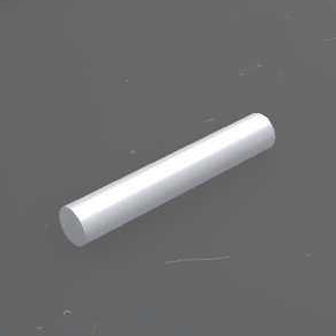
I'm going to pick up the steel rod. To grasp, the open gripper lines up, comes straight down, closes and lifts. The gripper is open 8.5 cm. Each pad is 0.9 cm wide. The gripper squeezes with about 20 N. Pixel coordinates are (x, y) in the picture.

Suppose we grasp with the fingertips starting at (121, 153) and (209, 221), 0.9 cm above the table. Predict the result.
It's held firmly, and lifts cleanly.
